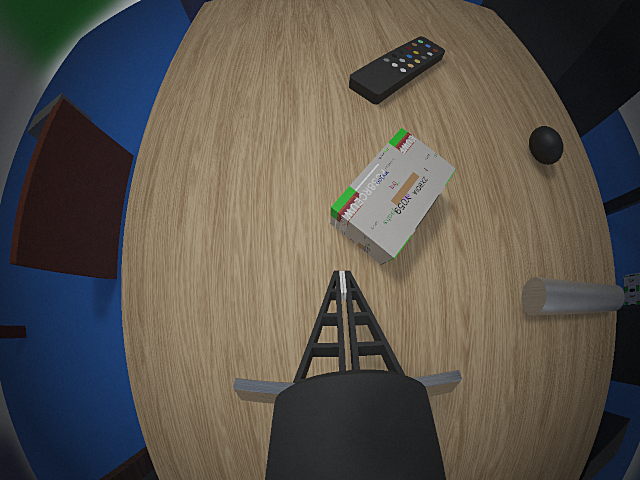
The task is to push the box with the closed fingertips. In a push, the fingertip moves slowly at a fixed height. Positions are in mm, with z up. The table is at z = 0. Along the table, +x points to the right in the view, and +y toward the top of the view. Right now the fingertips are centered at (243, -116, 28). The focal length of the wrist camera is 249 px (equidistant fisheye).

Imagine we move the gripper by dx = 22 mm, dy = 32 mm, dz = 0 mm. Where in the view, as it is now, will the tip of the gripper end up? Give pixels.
(371, 230)

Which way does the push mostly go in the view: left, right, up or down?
up

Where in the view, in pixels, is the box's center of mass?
(392, 196)

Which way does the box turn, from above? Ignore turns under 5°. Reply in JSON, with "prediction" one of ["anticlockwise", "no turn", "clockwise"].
{"prediction": "no turn"}
